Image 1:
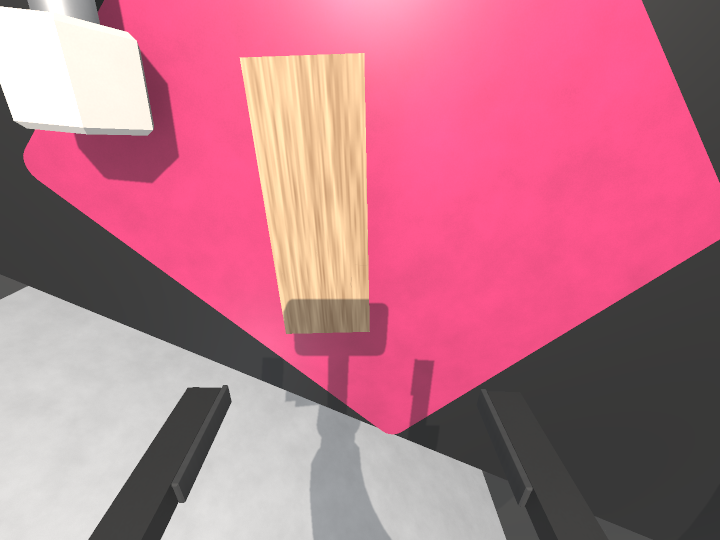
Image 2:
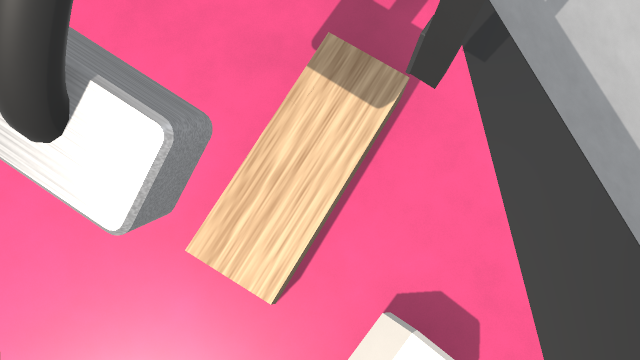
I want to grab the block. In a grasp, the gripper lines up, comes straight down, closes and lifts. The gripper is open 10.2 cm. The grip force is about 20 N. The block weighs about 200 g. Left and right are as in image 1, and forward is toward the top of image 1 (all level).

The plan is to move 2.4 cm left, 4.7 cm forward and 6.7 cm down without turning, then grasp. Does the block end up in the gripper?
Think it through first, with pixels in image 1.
Open fingertips: (217, 231) and (405, 235)
Their height above the table: 4.7 cm
Way in: clear.
Between the pads: nothing. They close 1.0 cm short of it.
Answer: No.

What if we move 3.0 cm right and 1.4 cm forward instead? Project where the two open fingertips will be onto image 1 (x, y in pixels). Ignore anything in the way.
(300, 366) and (560, 370)

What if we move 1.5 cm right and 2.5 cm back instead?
(273, 434) and (501, 437)

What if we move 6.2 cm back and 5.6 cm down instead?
(280, 393) and (433, 395)

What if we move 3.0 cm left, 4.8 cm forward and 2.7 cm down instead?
(161, 259) and (403, 263)
